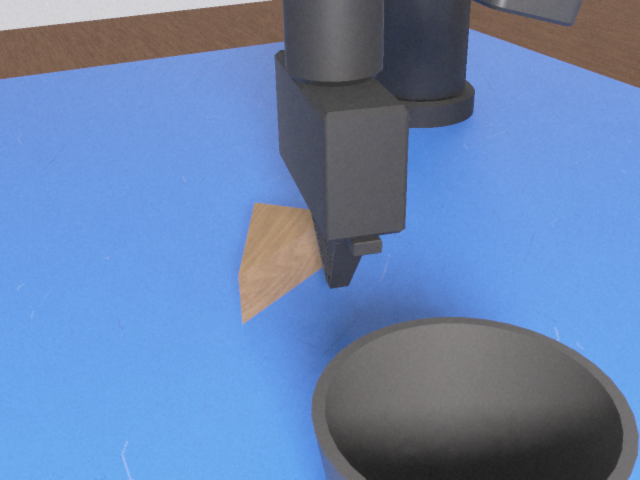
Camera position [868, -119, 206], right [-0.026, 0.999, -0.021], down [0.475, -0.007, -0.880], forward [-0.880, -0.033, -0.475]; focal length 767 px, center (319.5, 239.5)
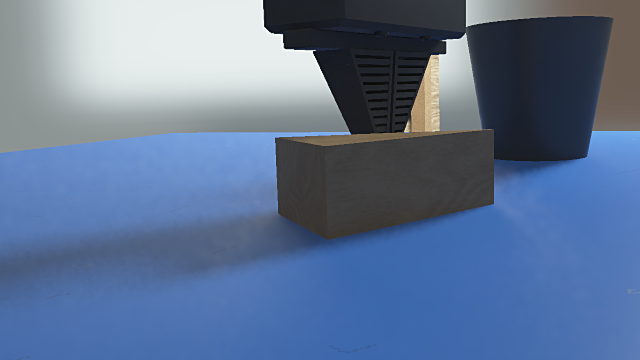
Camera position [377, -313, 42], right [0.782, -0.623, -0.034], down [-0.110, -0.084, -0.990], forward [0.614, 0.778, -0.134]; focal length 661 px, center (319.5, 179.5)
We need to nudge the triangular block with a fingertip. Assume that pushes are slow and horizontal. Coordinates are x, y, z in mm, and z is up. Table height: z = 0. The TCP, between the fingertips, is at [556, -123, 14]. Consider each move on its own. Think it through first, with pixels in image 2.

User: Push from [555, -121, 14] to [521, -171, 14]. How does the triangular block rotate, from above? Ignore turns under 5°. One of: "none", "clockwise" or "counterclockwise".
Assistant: Center of mass: [369, 177]
Path: [373, 160] to [402, 180]
Looking along the push, its line passes 8 mm left of the center of mass.
Pushing on the left turns it clockwise.
Answer: clockwise

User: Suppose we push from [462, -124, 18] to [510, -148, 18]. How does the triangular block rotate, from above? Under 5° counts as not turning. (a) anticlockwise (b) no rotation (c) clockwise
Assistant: Center of mass: [369, 177]
Path: [158, 177] to [326, 167]
The line of the push goes through the center of mass.
That leaves almost no lever to turn it.
Answer: b
